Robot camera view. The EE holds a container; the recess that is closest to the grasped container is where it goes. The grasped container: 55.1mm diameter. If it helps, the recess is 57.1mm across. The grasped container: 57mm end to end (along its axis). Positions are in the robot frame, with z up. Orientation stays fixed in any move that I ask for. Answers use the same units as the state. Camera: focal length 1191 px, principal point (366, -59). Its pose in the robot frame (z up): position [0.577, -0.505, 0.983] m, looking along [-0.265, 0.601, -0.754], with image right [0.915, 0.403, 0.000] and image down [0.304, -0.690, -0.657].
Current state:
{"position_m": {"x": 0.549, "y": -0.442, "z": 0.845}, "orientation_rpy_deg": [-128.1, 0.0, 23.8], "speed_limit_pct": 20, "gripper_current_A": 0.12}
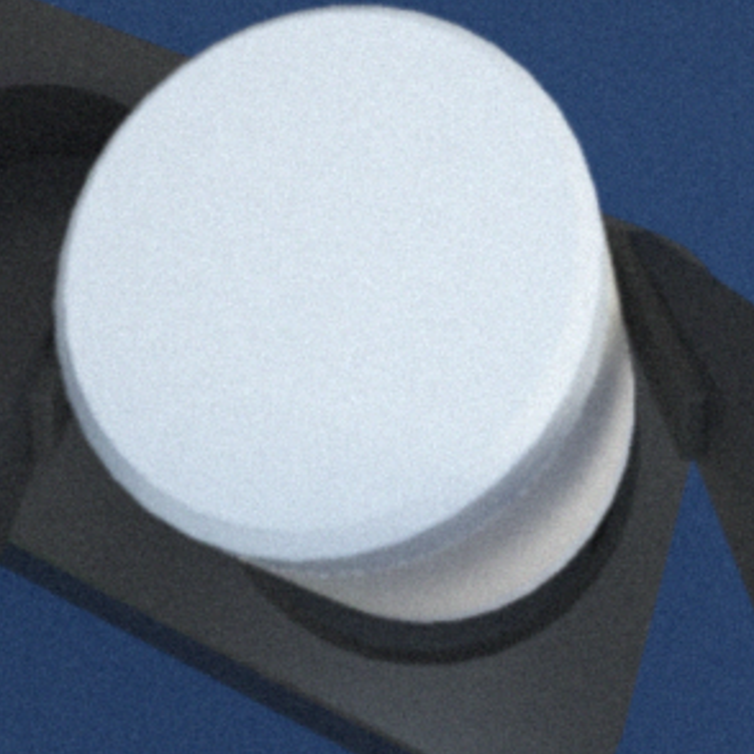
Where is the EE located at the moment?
{"x": 0.549, "y": -0.442, "z": 0.845}
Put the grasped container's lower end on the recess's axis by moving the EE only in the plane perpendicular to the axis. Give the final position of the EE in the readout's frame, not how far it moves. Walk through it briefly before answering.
Now at {"x": 0.549, "y": -0.442, "z": 0.845}
Move by {"x": -0.001, "y": -0.001, "z": 0.000}
x: 0.549 - 0.001 = 0.548
y: -0.442 - 0.001 = -0.443
z: 0.845 + 0.000 = 0.845
Answer: {"x": 0.548, "y": -0.443, "z": 0.845}
